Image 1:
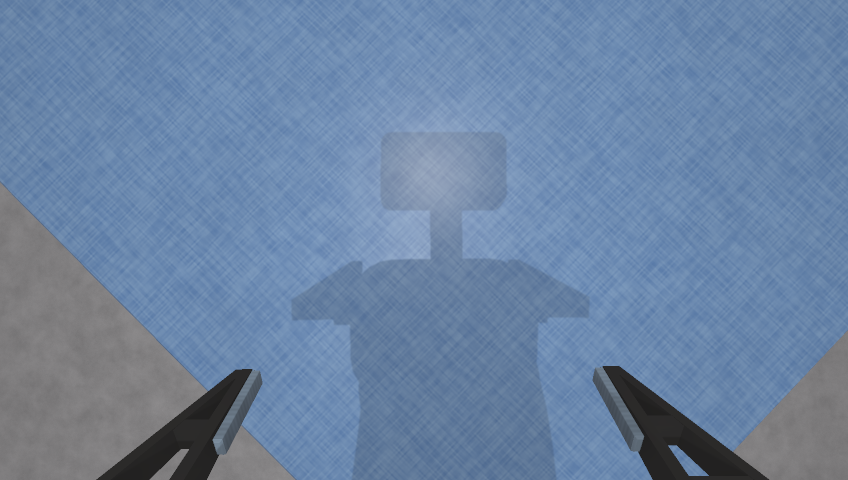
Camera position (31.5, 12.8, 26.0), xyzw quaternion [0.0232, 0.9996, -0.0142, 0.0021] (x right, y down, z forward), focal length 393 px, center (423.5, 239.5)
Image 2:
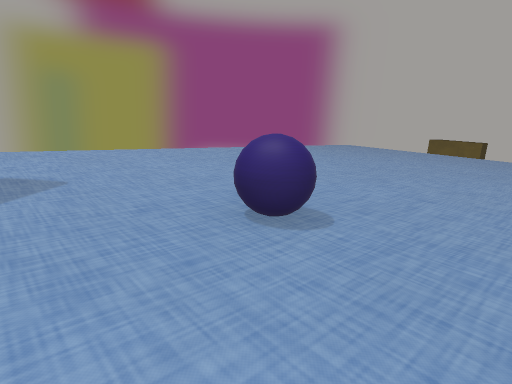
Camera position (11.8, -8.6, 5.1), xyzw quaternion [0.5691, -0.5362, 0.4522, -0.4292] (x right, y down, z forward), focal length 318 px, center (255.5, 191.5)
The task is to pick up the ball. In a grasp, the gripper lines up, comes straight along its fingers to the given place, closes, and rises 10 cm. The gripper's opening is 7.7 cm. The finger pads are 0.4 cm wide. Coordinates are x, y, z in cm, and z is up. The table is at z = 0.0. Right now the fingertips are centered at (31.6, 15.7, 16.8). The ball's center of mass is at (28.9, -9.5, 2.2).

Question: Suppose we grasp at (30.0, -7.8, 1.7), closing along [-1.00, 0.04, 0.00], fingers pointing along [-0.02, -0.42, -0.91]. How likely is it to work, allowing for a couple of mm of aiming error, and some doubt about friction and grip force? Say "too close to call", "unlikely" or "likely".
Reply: unlikely
